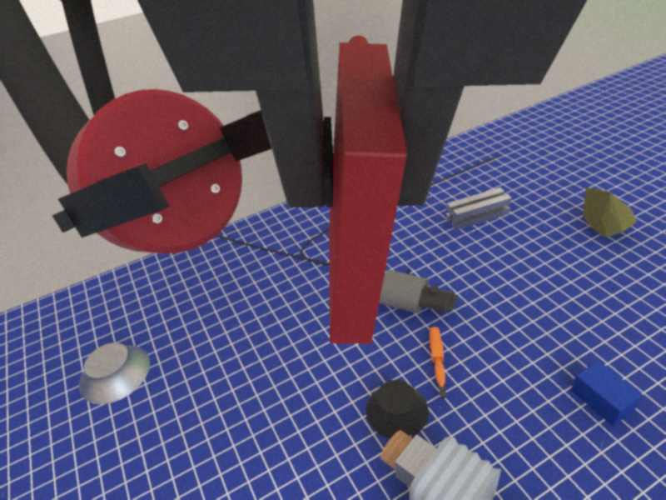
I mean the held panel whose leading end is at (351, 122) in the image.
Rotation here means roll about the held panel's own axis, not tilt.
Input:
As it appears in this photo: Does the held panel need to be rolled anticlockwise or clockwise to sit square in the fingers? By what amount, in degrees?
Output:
4 deg anticlockwise
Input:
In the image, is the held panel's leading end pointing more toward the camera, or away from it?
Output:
Away
